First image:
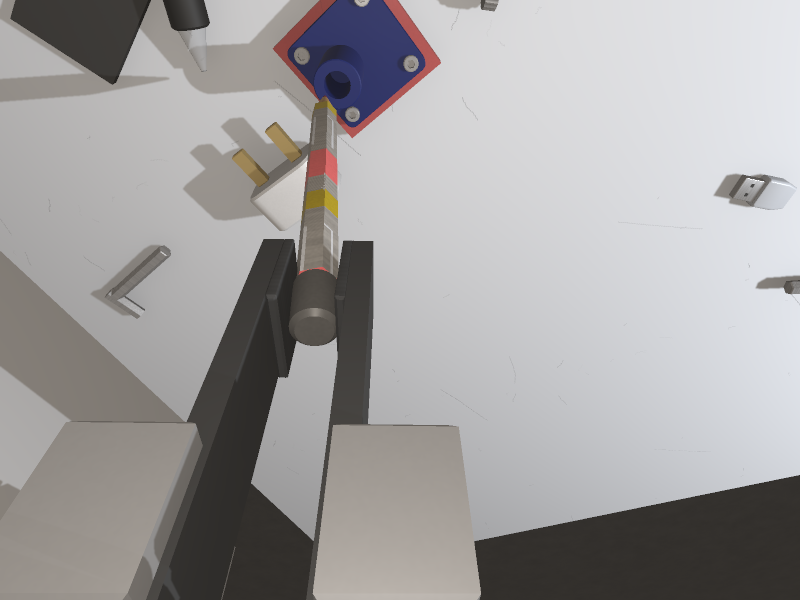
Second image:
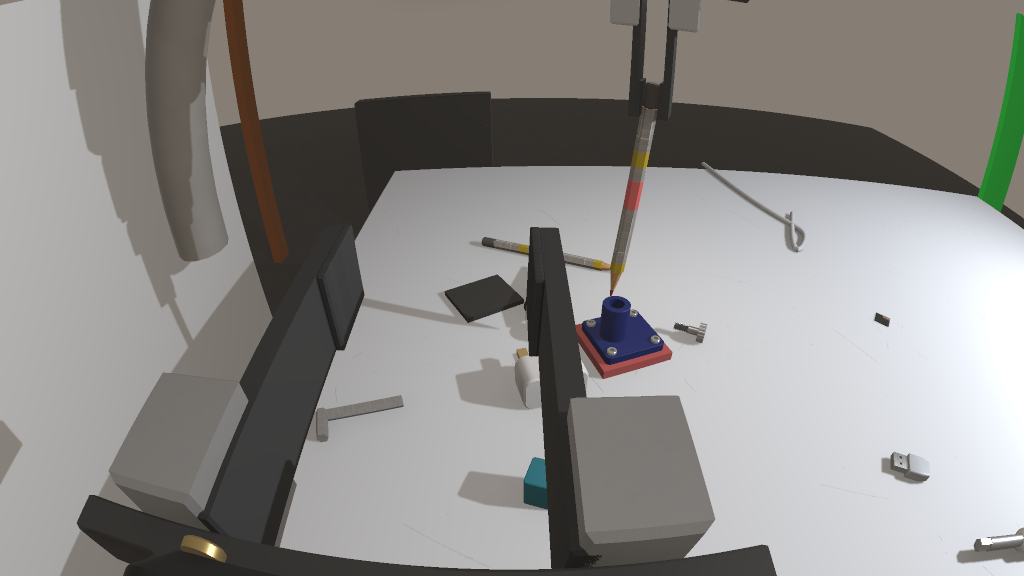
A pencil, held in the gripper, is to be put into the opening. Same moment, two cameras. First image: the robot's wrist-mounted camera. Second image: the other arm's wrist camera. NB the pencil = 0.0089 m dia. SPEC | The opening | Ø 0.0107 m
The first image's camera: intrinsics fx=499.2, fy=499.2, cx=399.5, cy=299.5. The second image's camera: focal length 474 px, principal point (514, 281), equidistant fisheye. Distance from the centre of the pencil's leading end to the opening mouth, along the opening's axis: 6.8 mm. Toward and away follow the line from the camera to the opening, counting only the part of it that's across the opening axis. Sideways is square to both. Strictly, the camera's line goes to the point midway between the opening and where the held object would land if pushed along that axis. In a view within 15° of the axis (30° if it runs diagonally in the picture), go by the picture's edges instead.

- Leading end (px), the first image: (325, 96)
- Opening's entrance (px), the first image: (337, 85)
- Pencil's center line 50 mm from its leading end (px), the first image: (322, 144)
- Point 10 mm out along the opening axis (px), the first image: (334, 92)
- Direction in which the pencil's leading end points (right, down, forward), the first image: [-0.10, -0.62, 0.78]
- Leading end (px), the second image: (610, 295)
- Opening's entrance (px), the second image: (616, 303)
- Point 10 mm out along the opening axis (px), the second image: (618, 291)
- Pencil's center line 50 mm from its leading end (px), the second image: (626, 227)
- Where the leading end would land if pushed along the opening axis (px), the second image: (609, 304)
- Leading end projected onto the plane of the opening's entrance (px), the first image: (326, 91)
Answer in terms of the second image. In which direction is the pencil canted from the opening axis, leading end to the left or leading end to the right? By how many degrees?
Left, 5 degrees
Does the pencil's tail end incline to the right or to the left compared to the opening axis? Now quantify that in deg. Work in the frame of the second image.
Right, 5 degrees
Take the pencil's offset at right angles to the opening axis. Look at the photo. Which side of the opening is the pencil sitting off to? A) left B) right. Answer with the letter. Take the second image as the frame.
A
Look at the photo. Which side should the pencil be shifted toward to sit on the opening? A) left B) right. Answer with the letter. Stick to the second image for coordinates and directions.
B
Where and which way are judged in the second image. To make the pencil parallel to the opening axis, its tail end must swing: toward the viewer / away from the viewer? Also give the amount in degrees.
Away, 1 degree
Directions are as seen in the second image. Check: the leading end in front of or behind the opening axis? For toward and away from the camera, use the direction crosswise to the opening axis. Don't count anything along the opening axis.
In front
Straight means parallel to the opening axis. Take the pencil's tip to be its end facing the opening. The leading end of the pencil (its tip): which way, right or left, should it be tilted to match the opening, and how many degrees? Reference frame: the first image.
Right, 5°
